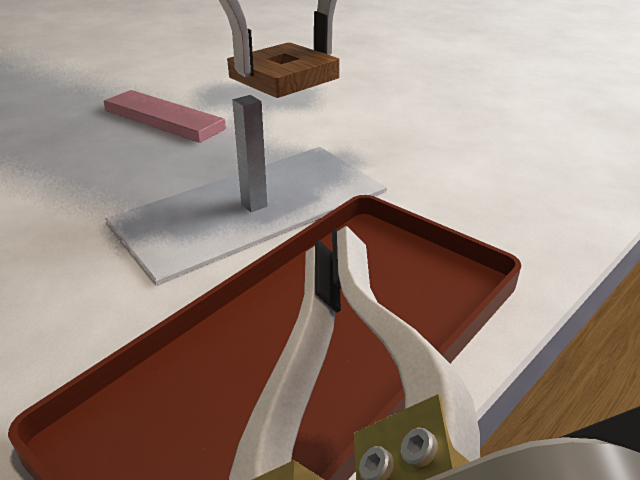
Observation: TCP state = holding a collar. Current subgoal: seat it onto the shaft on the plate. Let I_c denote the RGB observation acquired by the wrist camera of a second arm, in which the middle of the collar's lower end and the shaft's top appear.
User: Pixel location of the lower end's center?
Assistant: [284, 77]
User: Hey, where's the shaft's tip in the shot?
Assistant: [246, 100]
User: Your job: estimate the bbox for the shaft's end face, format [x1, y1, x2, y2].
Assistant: [232, 94, 261, 106]
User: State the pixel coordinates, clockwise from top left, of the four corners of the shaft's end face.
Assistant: [232, 99], [250, 94], [261, 101], [243, 106]
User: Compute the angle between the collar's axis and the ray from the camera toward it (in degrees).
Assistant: 71 deg
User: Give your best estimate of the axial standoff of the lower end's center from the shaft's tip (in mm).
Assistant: 11 mm
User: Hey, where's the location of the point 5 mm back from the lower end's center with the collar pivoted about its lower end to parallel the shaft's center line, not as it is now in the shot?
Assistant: [283, 67]
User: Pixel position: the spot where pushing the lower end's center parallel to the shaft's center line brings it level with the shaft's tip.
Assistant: [284, 99]
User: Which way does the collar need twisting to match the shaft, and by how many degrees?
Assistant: Clockwise, 5°
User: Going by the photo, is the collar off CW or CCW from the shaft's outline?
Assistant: It's off 5° CCW.
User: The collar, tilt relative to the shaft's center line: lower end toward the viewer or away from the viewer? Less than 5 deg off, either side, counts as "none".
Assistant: none
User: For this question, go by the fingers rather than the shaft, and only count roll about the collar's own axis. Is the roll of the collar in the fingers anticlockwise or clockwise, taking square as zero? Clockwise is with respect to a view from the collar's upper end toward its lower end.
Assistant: anticlockwise
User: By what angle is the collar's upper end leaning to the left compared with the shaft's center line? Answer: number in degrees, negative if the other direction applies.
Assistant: 1
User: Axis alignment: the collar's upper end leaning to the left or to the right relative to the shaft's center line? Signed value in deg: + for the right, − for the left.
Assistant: -1
